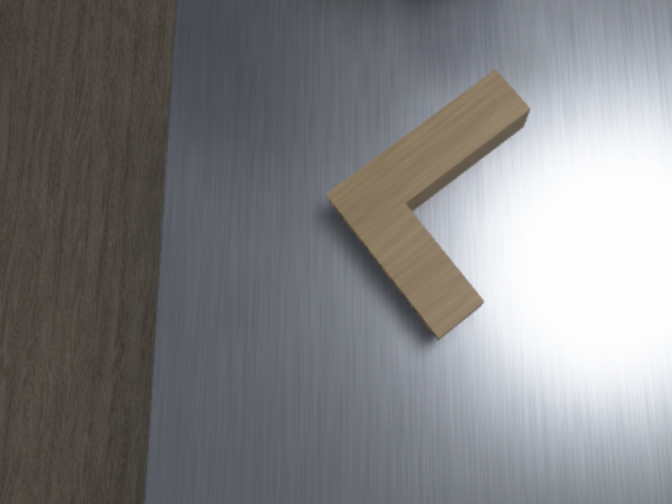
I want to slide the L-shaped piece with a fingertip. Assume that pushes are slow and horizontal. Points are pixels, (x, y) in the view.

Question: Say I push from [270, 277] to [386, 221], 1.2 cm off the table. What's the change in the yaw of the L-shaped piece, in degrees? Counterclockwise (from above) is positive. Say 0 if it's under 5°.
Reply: 0
